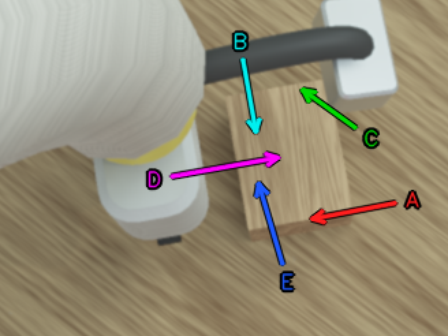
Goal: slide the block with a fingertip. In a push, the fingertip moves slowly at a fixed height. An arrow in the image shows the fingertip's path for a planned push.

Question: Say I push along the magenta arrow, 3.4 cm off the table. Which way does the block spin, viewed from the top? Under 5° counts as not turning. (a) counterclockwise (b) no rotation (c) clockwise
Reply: b

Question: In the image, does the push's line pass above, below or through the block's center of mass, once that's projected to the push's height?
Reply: Through it

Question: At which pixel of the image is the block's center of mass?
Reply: (289, 161)

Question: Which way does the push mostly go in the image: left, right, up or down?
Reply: right

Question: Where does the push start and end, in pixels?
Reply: From (172, 176) to (277, 157)
